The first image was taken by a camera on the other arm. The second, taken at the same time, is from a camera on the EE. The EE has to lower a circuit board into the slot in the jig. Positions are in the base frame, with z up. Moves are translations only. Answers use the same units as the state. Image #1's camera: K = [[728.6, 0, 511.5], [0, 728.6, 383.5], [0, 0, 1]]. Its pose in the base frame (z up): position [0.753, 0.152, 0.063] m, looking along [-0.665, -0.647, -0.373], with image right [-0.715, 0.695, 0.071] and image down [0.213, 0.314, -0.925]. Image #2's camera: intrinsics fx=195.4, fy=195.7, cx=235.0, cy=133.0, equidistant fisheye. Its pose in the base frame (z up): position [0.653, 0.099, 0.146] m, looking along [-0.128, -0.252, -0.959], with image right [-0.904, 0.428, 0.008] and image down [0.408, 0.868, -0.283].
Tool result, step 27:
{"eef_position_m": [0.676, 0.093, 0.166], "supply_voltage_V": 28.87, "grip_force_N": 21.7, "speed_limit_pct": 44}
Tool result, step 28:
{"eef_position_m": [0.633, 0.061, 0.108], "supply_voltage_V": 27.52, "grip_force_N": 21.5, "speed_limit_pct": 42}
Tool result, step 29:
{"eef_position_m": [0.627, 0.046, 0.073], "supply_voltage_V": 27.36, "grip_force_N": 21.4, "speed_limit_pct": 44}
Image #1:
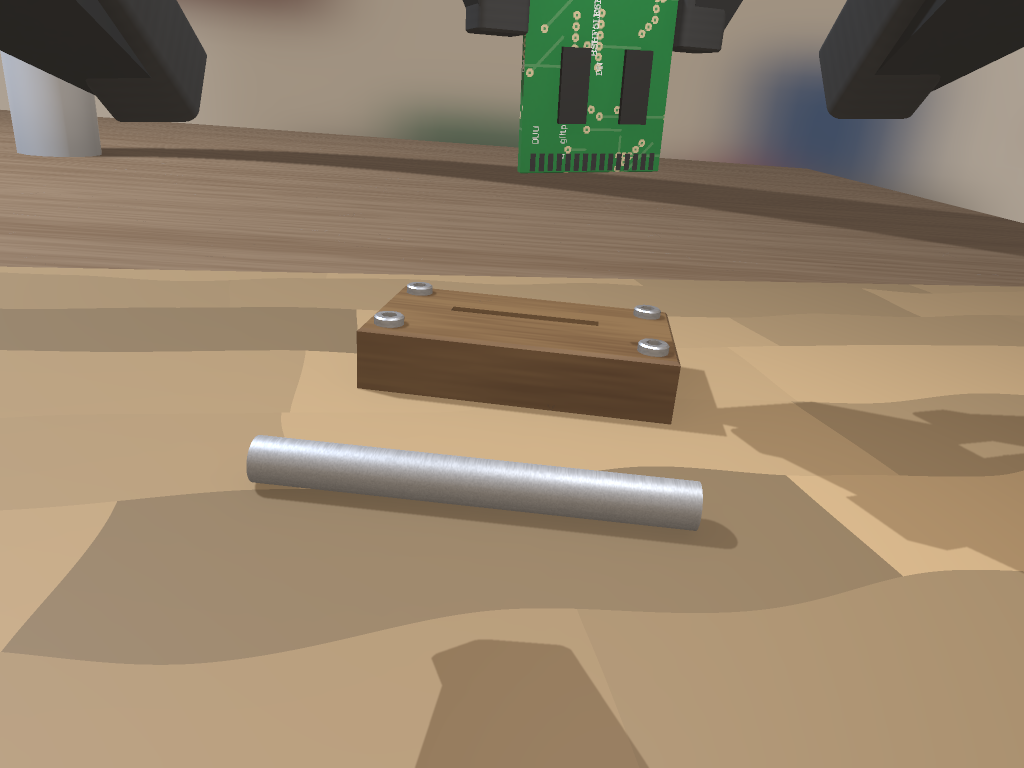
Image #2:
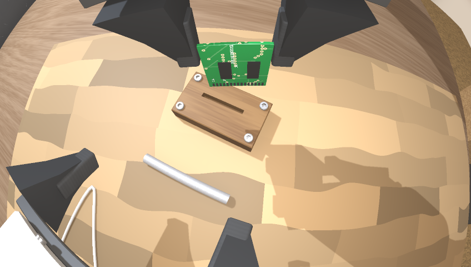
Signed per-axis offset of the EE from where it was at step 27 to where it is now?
[-0.049, -0.047, -0.093]

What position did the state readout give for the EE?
[0.627, 0.046, 0.073]

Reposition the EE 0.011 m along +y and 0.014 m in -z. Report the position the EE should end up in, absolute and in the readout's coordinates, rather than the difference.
[0.627, 0.057, 0.059]
